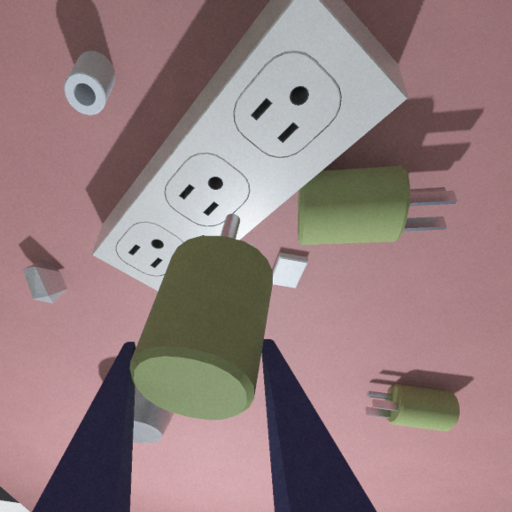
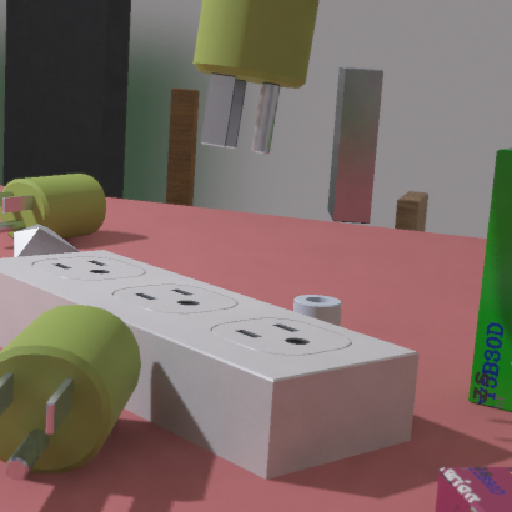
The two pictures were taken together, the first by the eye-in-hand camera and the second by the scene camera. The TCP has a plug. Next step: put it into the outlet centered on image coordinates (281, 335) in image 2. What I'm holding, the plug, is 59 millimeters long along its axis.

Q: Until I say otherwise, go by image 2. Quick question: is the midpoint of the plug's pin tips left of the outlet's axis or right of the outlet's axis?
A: Left
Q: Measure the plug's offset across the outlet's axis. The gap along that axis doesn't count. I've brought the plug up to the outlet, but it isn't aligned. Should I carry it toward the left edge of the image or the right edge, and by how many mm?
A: The right edge, 14.1 mm
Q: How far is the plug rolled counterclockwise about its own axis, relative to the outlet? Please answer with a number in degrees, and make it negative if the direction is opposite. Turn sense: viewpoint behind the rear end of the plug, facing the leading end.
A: 37
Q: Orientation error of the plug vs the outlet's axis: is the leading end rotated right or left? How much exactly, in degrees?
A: 5° left
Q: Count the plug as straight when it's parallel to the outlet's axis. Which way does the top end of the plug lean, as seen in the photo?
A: Right
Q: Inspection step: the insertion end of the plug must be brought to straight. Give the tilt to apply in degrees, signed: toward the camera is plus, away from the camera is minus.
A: -5°
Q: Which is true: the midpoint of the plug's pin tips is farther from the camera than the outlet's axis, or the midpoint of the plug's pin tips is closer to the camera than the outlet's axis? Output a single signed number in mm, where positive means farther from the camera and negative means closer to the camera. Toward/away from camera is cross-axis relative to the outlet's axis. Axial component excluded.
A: 17.1
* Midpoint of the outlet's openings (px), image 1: [285, 109]
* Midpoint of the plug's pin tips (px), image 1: [231, 234]
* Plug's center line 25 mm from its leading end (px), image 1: [216, 290]
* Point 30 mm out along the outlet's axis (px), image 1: [285, 162]
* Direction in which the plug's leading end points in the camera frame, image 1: [0.22, -0.76, 0.60]
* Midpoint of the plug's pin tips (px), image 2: [237, 149]
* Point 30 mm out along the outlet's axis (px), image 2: [290, 216]
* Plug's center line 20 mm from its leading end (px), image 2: [250, 70]
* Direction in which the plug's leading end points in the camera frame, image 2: [-0.16, 0.98, 0.13]
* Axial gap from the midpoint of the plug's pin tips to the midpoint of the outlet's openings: 43.6 mm
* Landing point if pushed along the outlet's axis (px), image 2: [227, 315]
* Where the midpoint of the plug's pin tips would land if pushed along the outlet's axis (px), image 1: [240, 154]
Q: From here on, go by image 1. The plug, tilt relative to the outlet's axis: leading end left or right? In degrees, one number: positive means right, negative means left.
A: 6
